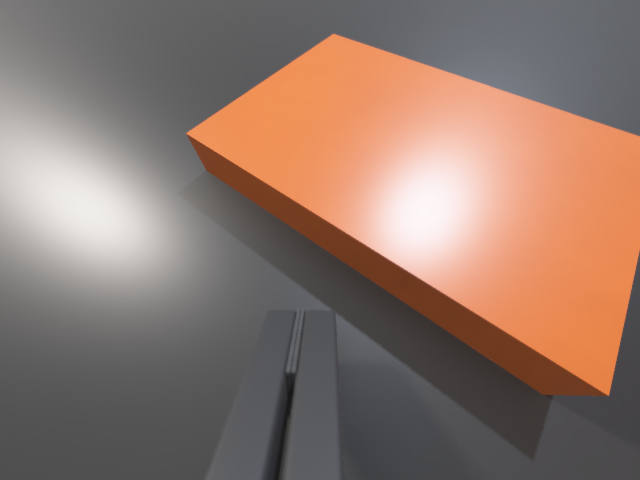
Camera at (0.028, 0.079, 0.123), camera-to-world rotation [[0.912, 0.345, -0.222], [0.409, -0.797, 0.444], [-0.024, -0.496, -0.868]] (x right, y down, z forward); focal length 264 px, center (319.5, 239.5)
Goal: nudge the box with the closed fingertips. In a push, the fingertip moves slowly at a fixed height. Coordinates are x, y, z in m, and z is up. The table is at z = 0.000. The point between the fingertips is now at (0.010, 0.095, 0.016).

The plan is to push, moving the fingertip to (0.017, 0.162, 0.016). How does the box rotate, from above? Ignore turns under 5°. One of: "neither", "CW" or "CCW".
neither

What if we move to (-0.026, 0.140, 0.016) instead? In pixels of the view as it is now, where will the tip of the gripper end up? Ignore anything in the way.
(276, 211)

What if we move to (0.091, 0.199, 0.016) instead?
(537, 198)

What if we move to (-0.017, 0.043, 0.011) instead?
(166, 436)

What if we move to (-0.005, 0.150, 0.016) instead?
(322, 209)

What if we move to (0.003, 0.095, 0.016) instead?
(285, 319)
